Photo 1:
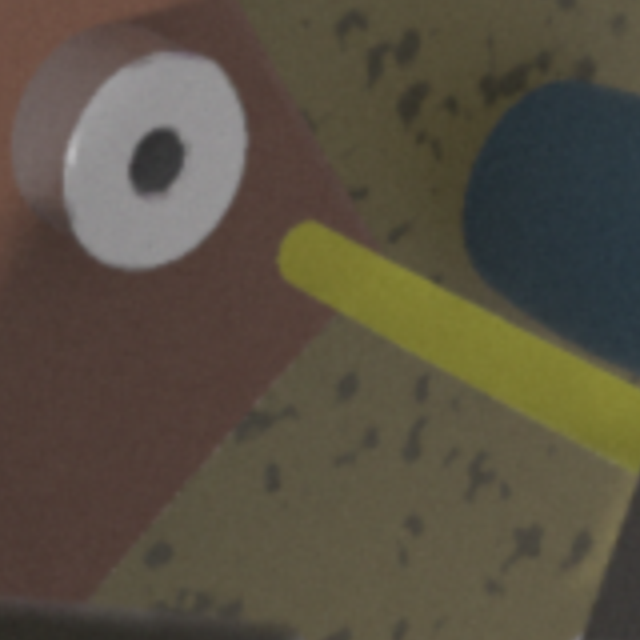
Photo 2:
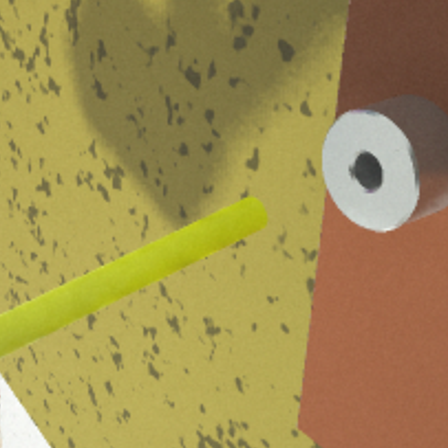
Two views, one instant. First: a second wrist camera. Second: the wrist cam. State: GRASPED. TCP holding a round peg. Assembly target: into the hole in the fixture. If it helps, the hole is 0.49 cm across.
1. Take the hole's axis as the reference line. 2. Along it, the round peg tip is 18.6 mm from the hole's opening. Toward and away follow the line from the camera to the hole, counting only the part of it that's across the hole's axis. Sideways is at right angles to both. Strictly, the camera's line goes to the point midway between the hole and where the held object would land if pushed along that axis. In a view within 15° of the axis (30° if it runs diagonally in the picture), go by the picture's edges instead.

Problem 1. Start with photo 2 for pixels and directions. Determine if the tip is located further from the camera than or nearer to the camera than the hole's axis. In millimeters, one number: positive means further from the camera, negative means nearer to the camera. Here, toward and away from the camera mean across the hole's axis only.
-0.2
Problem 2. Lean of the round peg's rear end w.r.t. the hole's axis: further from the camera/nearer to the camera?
further
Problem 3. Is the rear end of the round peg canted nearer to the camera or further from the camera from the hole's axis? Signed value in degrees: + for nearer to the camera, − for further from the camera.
-2
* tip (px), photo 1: (305, 253)
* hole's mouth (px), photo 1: (160, 163)
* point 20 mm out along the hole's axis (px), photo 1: (320, 257)
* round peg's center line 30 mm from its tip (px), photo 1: (594, 408)
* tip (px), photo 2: (255, 212)
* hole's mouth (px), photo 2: (365, 172)
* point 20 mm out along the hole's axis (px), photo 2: (245, 215)
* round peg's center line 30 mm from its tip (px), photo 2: (45, 314)
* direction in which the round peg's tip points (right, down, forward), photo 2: [0.84, -0.39, 0.36]
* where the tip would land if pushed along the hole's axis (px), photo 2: (367, 172)
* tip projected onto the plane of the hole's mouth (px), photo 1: (158, 166)
